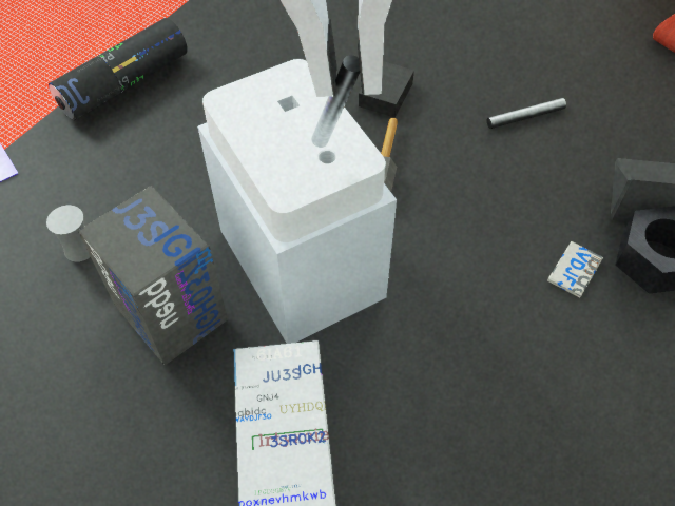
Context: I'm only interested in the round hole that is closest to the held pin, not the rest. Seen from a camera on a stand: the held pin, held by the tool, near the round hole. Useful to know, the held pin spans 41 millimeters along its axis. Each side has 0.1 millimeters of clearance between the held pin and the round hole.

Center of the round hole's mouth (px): [327, 156]
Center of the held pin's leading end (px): [319, 140]
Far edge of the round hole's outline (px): [327, 149]
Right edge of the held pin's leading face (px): [328, 140]
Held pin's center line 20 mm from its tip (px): [334, 106]
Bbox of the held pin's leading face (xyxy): [311, 132, 328, 147]
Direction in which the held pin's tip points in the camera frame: [-0.24, 0.38, 0.89]
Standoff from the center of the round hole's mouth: 9 mm
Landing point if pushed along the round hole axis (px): [320, 158]
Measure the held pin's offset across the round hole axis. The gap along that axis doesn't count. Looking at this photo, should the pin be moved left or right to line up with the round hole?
It should be moved right.
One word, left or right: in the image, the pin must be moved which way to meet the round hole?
right
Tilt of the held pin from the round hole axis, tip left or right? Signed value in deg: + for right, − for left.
-14
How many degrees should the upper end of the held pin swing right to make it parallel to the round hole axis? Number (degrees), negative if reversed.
-14
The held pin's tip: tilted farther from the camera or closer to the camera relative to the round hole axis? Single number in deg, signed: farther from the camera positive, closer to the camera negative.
11
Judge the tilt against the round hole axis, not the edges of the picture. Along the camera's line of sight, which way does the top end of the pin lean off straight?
Toward the camera
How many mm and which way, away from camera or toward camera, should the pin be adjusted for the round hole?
1 mm away from the camera.
